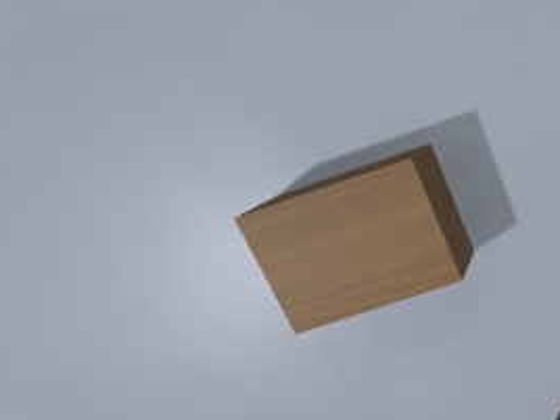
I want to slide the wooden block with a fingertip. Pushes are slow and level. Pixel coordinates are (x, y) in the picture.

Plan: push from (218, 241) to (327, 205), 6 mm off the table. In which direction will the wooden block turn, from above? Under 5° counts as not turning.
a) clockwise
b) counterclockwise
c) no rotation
a
